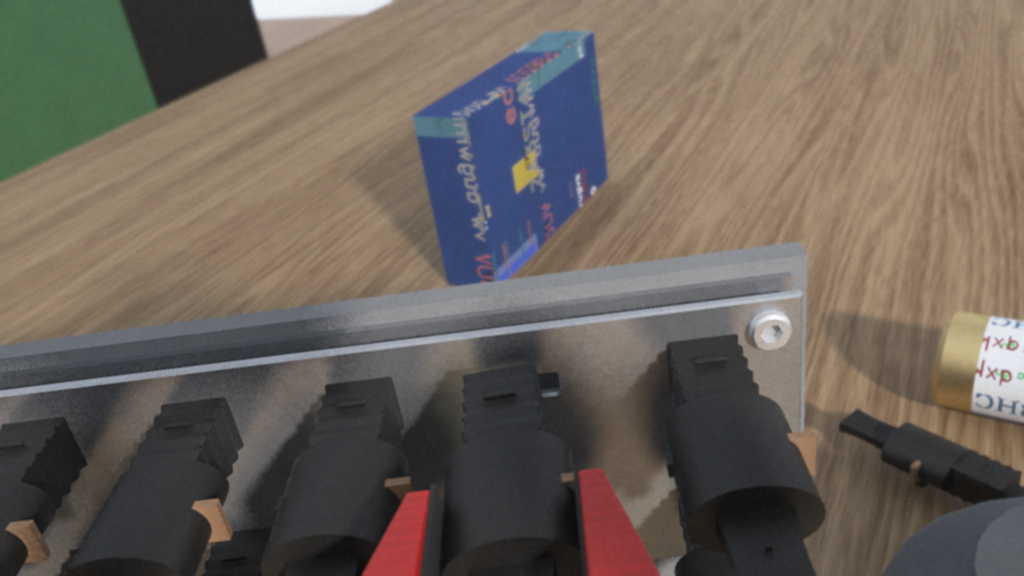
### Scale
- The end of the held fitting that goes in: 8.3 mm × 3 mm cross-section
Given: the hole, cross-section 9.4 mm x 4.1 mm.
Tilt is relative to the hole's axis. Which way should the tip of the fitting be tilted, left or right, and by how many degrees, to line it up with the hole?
Right, 2.3 degrees

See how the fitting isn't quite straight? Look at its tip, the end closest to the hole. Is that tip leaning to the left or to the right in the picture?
Left

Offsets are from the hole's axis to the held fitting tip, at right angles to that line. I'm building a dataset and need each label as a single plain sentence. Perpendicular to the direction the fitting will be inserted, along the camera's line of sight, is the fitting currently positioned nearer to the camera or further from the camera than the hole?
It is positioned nearer to the camera.

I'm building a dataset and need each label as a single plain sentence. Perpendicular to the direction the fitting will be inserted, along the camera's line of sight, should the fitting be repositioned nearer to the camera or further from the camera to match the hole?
It should be repositioned further from the camera.

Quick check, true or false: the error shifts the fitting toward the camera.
True

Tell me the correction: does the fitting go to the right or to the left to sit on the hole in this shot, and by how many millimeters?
To the right, 4.8 millimeters

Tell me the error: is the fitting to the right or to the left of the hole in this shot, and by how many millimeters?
To the left, 4.8 millimeters
